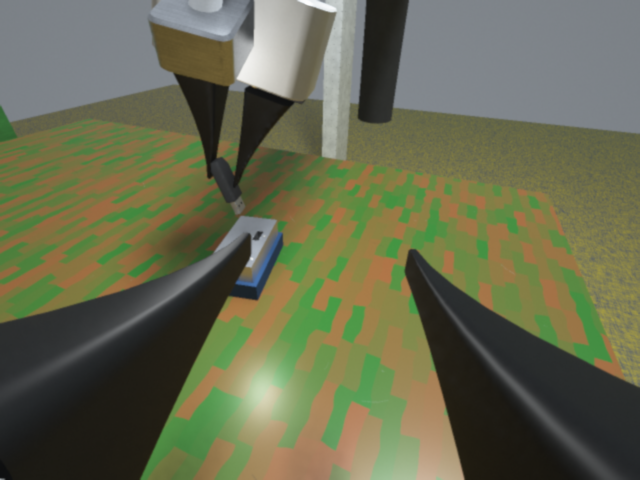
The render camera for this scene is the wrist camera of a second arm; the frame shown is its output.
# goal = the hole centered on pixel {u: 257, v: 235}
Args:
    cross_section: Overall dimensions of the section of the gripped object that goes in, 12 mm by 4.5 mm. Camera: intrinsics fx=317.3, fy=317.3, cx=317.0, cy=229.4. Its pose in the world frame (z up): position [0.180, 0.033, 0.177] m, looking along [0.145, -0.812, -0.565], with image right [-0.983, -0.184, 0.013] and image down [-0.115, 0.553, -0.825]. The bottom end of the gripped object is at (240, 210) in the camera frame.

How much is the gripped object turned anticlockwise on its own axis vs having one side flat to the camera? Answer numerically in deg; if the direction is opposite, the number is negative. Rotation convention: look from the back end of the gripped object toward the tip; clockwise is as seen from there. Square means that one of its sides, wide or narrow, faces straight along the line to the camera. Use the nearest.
-32
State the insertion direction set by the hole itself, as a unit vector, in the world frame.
[0.00, 0.00, -1.00]
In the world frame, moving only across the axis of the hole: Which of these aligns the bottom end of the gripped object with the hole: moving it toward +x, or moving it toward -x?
-x
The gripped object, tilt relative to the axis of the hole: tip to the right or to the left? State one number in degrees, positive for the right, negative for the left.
16
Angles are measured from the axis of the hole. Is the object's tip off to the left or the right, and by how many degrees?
The right, 16°
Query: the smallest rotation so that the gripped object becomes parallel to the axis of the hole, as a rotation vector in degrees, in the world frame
[0, -18, 0]
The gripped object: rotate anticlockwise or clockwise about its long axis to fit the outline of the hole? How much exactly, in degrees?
clockwise, 2°
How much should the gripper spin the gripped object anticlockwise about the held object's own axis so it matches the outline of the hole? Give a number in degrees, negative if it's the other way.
-2
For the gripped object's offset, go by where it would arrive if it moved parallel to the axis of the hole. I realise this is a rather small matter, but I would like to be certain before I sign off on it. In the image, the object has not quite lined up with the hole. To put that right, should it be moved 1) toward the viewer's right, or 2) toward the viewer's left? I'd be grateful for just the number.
1
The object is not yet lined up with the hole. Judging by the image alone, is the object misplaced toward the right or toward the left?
Toward the left
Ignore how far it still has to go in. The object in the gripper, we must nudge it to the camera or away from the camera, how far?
To the camera, 21.4 mm.
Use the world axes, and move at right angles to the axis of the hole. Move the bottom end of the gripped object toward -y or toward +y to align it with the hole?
+y
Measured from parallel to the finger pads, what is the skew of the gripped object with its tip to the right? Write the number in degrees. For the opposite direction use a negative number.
35
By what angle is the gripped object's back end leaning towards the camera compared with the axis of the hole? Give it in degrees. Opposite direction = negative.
-8
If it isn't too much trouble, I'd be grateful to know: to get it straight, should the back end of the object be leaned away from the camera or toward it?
Toward
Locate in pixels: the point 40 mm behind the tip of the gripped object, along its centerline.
(219, 166)
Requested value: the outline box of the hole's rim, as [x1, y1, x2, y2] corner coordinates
[251, 231, 263, 240]
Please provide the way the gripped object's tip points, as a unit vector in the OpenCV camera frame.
[0.29, 0.82, 0.49]
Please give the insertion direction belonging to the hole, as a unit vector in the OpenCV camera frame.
[-0.01, 0.83, 0.56]
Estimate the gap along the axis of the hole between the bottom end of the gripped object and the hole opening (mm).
12.1 mm
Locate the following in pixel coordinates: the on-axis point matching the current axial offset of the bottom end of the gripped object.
(256, 223)
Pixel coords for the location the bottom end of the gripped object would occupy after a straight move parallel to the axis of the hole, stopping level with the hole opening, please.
(242, 223)
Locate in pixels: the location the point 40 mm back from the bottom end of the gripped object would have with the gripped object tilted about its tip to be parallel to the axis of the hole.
(234, 165)
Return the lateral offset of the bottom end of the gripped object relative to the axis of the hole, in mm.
24.0 mm
